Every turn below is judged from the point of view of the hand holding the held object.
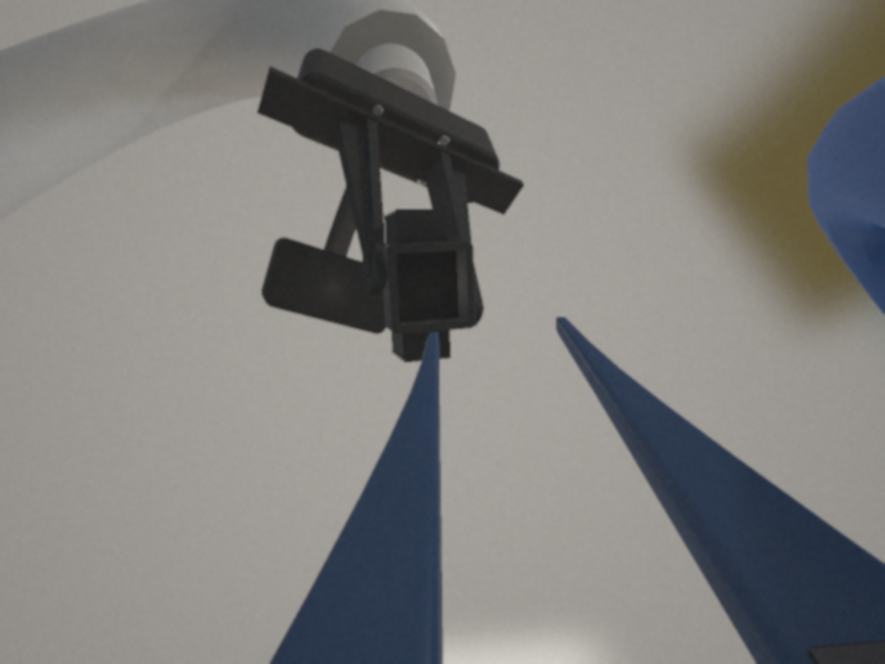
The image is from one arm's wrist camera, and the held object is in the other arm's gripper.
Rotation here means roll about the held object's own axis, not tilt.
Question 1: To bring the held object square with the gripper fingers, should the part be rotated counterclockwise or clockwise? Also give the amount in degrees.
Counterclockwise, 20°
